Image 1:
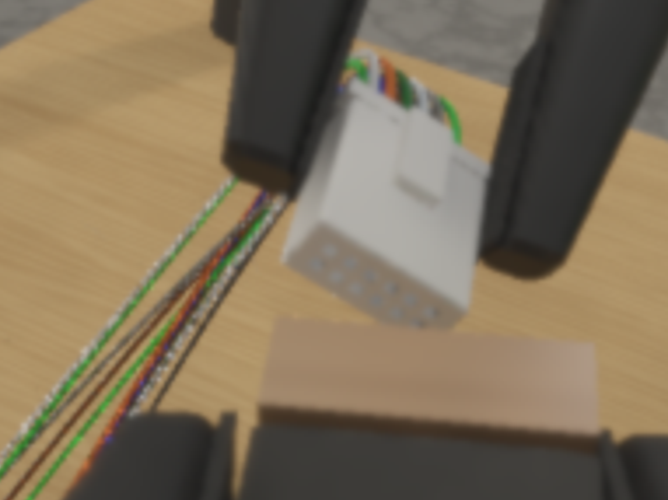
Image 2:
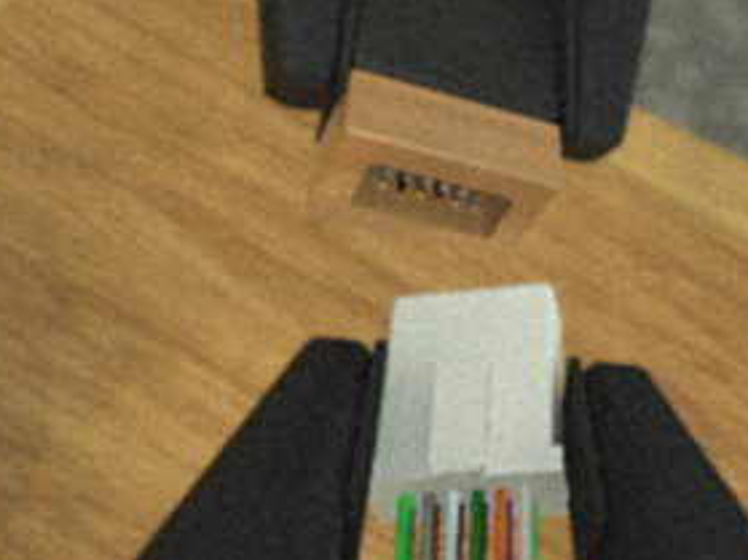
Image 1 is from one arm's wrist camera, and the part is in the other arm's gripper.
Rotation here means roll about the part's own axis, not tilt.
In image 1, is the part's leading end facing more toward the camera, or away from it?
Toward
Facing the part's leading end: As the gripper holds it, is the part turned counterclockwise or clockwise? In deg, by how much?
Clockwise, 17°
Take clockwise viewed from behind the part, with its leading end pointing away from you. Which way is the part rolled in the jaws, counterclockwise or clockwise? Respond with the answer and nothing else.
Counterclockwise
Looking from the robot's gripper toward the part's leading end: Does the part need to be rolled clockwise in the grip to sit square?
Yes
